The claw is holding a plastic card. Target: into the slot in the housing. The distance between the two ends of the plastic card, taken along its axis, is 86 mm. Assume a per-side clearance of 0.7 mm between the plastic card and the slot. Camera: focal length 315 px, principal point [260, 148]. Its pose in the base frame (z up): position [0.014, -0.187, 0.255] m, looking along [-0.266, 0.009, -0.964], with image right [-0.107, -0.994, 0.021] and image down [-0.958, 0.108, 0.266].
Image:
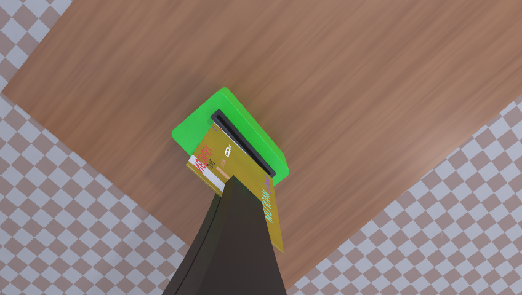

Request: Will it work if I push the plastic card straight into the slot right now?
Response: Not yet. Turn the plastic card 4° clockwise, as seen from its tail end. Then guide it straight in.
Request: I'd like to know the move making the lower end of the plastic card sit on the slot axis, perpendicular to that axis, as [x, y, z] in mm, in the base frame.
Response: [0.2, 0.1, 0.0]
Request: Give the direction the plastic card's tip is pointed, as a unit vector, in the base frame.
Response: [0.00, 0.00, -1.00]
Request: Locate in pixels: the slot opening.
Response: [244, 146]
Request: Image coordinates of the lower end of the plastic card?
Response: [243, 151]
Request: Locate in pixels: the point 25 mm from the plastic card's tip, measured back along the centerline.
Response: [242, 163]
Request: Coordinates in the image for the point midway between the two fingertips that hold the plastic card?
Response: [239, 195]
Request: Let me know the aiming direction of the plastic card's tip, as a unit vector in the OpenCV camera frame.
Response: [-0.02, -0.27, 0.96]
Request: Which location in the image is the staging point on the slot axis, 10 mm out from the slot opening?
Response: [243, 150]
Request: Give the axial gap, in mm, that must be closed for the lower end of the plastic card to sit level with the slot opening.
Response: Hard to tell from this far: about 0 to 16 mm. A closer look would help.
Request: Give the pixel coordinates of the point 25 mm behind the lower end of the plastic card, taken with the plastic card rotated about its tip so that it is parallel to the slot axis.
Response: [242, 163]
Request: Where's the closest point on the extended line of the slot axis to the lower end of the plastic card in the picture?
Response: [243, 151]
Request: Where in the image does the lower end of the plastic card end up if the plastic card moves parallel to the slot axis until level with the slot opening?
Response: [244, 146]
